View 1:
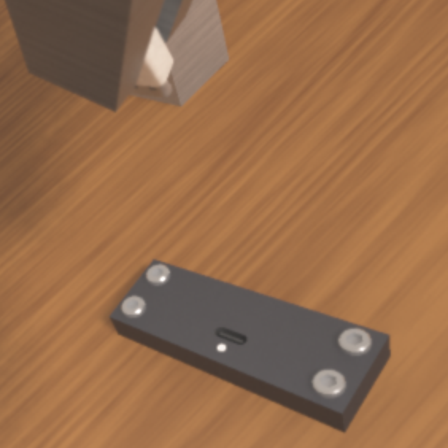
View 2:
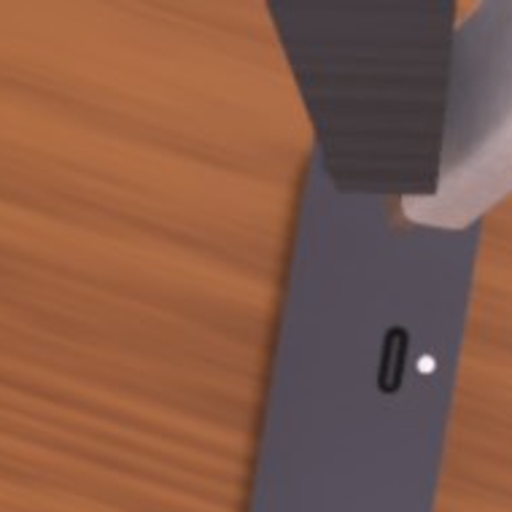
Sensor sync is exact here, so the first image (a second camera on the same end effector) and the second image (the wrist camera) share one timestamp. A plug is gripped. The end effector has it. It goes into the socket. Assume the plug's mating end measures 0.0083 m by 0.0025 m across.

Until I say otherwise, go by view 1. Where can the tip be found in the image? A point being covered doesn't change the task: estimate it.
[151, 90]
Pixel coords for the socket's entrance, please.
[230, 335]
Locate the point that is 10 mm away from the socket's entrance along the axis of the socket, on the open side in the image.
[223, 313]
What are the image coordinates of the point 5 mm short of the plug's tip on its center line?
[142, 76]
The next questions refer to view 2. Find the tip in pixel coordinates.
[400, 184]
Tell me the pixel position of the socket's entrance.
[392, 360]
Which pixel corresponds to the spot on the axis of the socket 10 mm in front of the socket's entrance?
[393, 345]
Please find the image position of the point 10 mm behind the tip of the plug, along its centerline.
[452, 137]
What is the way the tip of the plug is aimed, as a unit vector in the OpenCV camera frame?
[-0.30, 0.07, 0.95]
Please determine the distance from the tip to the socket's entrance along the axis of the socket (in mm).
79.5 mm
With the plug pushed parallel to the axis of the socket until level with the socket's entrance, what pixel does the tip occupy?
[390, 364]
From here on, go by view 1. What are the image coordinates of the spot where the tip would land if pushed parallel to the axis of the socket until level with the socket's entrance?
[228, 334]
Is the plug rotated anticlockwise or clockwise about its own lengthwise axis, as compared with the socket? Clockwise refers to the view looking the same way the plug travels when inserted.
Anticlockwise
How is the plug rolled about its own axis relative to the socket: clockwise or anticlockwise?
Anticlockwise
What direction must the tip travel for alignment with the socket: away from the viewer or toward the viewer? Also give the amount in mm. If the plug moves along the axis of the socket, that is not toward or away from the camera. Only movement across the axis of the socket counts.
Toward, 0.6 mm
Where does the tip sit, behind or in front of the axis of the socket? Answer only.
Behind
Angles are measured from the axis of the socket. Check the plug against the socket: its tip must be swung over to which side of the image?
Left
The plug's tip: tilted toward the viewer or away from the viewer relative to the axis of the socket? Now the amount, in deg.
Away, 21°
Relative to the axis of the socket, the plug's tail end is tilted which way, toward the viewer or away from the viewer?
Toward
